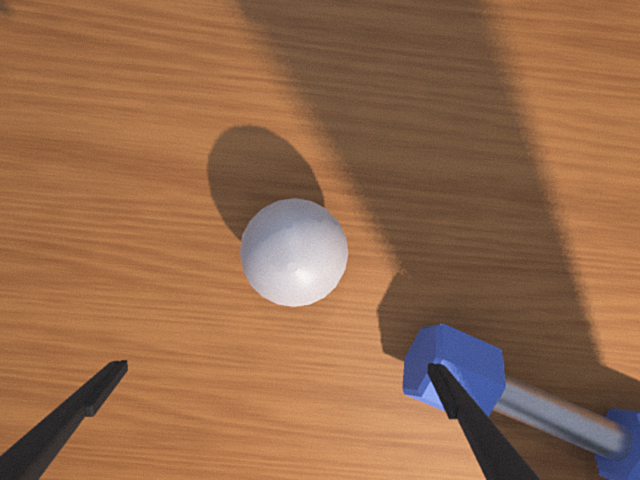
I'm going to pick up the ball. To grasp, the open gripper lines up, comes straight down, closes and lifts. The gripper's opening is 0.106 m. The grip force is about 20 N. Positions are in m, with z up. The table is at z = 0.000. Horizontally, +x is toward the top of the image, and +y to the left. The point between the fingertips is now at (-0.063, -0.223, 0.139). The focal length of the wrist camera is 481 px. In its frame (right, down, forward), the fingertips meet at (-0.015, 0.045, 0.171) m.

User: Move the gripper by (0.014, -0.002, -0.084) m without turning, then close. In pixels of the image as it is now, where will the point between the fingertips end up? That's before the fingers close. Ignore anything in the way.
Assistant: (291, 263)

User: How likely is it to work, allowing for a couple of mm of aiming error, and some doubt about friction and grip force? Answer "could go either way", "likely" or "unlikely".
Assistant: unlikely
